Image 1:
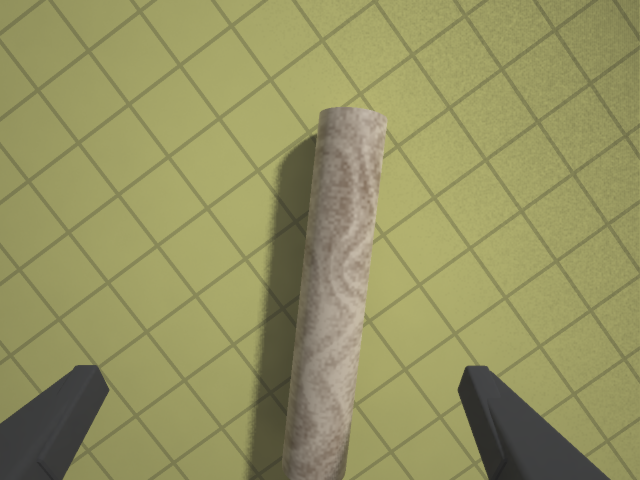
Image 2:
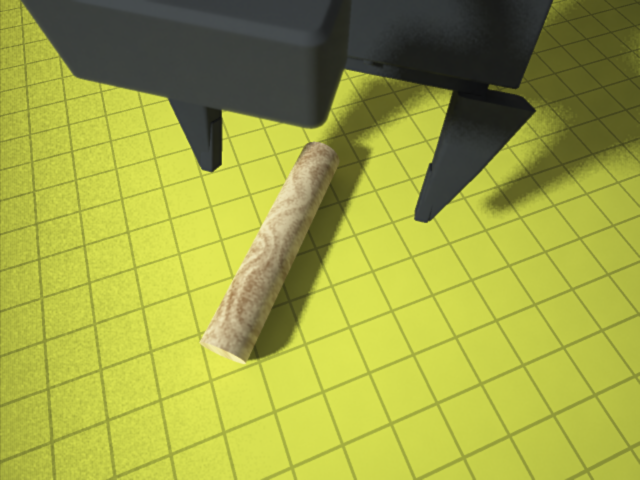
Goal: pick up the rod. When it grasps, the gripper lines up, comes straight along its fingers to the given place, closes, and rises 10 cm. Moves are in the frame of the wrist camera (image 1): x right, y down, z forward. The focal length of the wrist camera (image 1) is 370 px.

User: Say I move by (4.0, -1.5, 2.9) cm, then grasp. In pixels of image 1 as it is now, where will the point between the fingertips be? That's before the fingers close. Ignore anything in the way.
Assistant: (394, 309)

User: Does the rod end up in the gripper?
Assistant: Yes

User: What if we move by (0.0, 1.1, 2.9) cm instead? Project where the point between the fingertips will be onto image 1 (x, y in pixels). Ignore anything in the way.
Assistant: (290, 377)
